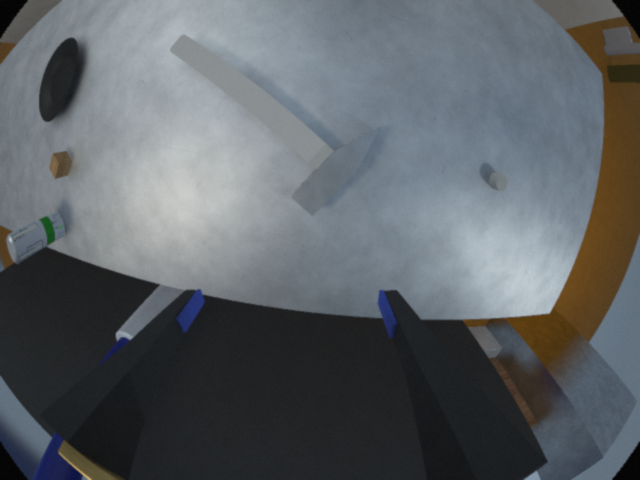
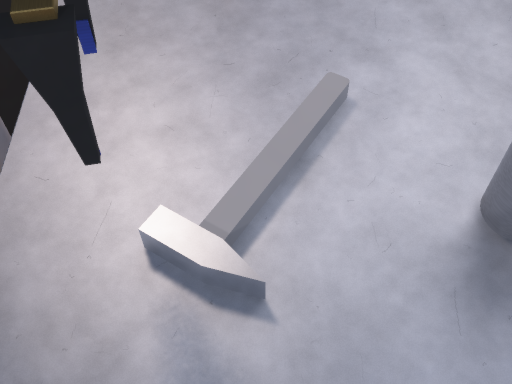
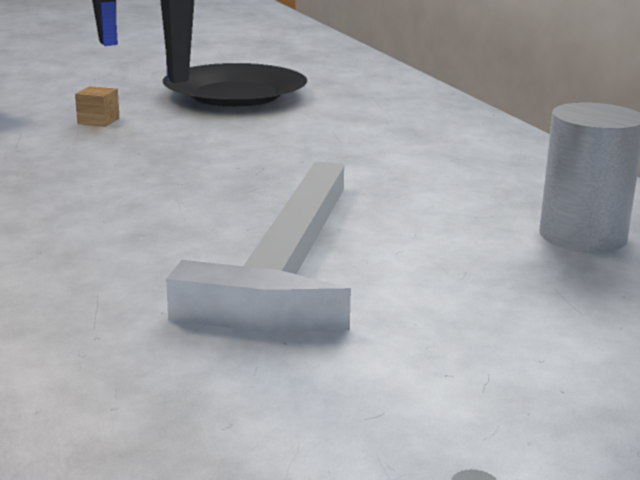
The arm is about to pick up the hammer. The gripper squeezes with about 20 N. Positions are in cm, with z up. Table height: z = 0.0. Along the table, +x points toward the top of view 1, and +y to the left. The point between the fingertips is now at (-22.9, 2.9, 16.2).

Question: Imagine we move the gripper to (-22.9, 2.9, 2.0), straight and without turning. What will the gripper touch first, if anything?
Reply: Nothing

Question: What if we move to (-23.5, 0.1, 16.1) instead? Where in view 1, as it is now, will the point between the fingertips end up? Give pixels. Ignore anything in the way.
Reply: (342, 307)

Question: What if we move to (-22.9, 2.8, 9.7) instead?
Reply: (297, 247)

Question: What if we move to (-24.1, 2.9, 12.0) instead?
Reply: (294, 275)

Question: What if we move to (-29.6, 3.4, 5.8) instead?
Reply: (297, 292)

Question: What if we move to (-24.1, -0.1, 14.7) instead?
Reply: (343, 300)

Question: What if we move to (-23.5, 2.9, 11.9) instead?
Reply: (294, 267)

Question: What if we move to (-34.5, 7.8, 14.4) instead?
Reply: (245, 387)

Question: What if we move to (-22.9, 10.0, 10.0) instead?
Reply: (207, 248)
